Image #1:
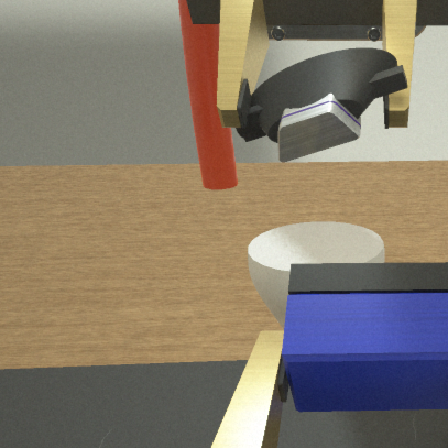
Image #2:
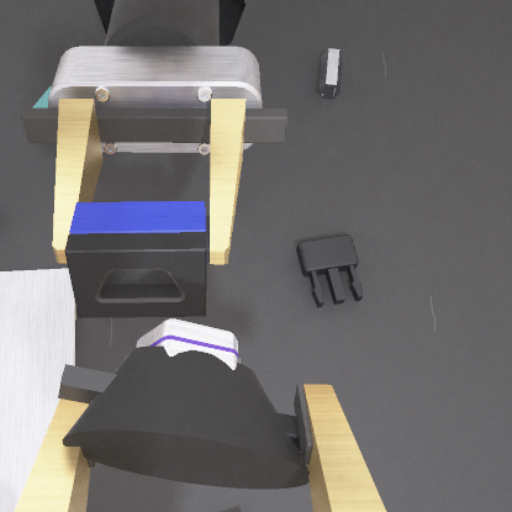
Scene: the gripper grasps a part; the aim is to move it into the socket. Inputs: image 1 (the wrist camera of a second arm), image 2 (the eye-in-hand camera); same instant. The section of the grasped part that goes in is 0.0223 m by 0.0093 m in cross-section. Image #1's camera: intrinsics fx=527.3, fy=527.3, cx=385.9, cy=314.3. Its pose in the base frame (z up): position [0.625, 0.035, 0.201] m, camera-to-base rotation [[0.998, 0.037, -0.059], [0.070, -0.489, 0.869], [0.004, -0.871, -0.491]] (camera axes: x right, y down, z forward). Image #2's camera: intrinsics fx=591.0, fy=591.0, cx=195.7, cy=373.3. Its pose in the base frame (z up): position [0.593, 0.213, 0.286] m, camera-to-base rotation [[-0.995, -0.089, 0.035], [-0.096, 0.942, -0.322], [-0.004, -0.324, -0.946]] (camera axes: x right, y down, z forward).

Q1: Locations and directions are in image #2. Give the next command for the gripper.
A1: Tilt the part's back end 7 deg toward the camera, pivoting on its leading end. Twist it 19 deg counterclockwise, as seen from its back end. Move the part 13.4 mm left and 17.4 mm away from the camera. Then guide it straight in.
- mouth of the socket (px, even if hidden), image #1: x=375, y=295
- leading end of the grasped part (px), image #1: x=312, y=135
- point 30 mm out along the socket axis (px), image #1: x=373, y=206
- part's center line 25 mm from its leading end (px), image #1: x=319, y=91
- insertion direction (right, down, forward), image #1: [0.03, 0.80, -0.60]
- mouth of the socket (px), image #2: x=139, y=286
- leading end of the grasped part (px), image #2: x=195, y=338
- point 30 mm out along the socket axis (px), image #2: x=131, y=368
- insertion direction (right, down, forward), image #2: [-0.01, -0.73, 0.68]
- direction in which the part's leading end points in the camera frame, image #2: [0.01, -0.81, 0.59]
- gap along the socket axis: 37.4 mm
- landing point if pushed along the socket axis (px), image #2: x=194, y=233
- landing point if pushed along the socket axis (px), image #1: x=302, y=246
